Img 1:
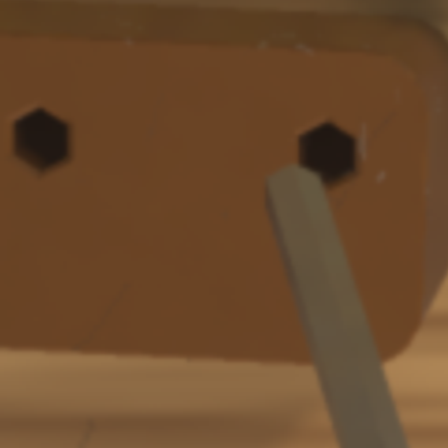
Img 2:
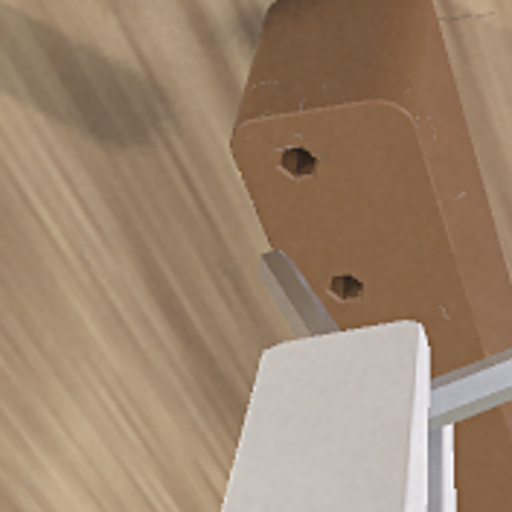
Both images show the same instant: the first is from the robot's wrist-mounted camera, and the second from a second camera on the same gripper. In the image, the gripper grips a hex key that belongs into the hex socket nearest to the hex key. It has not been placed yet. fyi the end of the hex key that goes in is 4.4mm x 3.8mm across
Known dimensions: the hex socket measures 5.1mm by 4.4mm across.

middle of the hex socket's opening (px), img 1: (326, 153)
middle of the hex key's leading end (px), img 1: (291, 187)
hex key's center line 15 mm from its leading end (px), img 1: (330, 310)
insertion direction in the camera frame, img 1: [0.06, -0.27, 0.96]
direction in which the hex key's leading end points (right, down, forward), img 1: [-0.23, -0.65, 0.72]
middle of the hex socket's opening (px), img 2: (297, 164)
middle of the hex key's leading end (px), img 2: (274, 265)
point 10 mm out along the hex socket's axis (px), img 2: (286, 212)
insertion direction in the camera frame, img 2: [0.06, -0.71, 0.70]
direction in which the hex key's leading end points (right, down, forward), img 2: [-0.30, -0.34, 0.89]
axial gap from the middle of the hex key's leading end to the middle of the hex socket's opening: 19.9 mm
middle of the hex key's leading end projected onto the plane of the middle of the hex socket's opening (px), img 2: (296, 164)
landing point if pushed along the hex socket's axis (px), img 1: (326, 151)
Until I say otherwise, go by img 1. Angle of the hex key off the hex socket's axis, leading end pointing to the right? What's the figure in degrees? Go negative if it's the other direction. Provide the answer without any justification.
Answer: -16.7
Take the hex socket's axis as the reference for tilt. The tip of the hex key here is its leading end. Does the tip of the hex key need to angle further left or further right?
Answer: Further right
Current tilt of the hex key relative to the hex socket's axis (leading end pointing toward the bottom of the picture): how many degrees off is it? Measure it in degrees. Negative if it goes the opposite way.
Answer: -26.1
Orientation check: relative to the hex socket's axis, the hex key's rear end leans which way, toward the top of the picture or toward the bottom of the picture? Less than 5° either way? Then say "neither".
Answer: down
